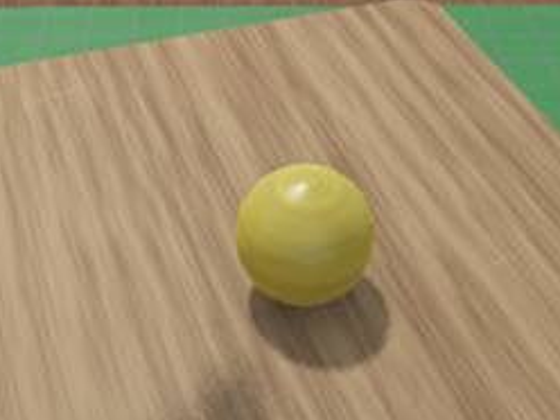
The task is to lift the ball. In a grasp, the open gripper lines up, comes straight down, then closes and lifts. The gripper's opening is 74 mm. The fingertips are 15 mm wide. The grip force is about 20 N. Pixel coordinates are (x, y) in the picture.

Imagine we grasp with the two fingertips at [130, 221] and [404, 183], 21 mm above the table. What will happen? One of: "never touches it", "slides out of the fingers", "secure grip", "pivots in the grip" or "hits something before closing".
secure grip
